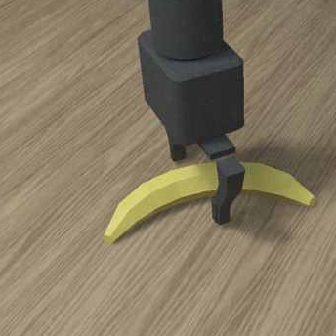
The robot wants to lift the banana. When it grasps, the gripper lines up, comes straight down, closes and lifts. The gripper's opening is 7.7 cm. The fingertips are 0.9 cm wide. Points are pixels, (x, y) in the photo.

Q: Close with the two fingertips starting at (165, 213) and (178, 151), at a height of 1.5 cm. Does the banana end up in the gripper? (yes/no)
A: no
